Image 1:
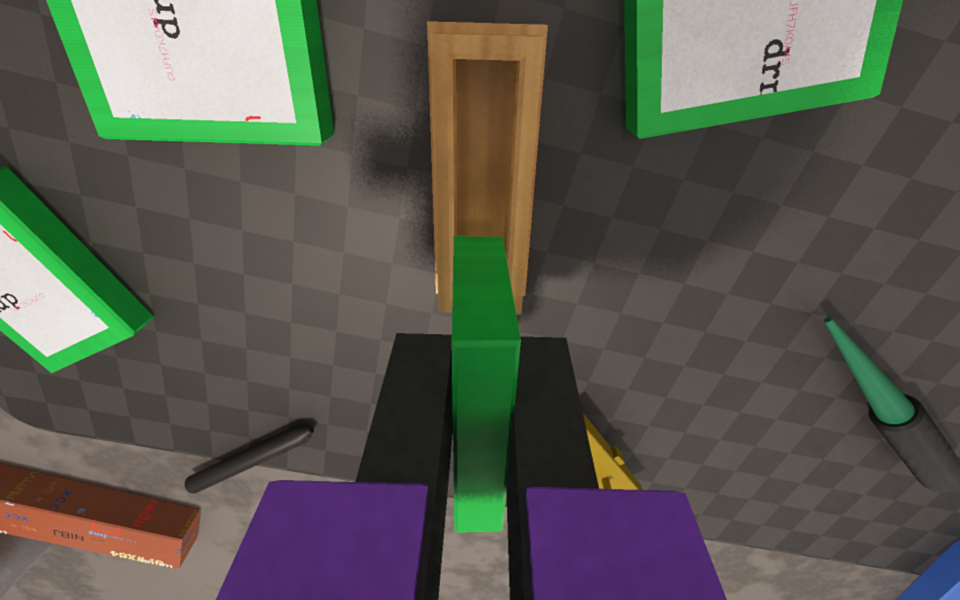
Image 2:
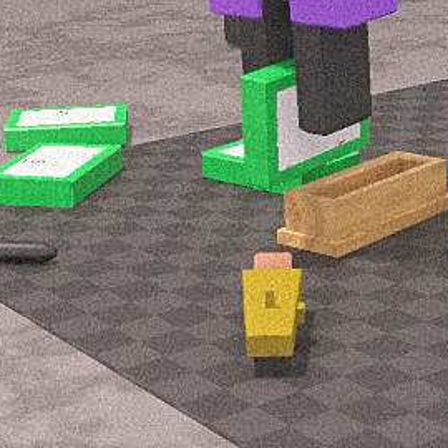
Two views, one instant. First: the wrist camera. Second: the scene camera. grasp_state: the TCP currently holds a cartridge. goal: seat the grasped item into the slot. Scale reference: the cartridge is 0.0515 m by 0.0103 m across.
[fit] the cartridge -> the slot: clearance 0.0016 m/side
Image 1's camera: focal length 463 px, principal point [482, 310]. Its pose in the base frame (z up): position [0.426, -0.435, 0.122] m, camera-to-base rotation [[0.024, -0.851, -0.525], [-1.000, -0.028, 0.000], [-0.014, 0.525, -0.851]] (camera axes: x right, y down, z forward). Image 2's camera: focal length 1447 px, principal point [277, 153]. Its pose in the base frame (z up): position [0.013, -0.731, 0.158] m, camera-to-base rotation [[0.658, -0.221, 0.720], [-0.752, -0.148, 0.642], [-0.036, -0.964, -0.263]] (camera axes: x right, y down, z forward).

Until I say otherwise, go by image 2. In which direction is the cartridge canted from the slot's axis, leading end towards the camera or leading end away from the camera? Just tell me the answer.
away

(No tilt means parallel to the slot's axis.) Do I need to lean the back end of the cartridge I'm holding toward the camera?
No.

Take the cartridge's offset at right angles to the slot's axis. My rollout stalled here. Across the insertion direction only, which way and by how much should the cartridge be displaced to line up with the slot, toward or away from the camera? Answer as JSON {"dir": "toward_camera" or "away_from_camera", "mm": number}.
{"dir": "away_from_camera", "mm": 22.8}

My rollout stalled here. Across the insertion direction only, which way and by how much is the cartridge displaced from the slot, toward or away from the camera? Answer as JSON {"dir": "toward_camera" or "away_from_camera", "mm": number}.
{"dir": "toward_camera", "mm": 22.8}
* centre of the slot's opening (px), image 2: [367, 175]
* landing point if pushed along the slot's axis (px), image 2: [309, 196]
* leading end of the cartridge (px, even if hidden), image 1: [475, 331]

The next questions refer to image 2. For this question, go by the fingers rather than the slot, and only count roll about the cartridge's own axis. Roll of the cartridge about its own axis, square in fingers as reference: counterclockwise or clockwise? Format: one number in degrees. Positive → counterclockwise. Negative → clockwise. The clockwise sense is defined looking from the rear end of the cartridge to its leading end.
0

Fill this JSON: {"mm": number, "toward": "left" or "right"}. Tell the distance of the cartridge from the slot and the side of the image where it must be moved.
{"mm": 19.7, "toward": "right"}

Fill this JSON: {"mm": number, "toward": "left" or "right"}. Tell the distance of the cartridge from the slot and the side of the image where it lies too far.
{"mm": 19.7, "toward": "left"}
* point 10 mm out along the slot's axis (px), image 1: [482, 211]
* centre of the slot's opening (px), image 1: [482, 196]
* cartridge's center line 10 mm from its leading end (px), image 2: [308, 135]
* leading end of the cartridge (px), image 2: [308, 164]

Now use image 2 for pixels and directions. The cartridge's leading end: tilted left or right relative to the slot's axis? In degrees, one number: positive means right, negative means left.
0
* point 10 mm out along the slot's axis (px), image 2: [367, 147]
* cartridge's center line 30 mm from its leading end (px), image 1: [480, 428]
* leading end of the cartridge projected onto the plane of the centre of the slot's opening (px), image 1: [476, 308]

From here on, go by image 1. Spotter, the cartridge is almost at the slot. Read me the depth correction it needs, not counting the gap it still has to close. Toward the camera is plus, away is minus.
+30.1 mm
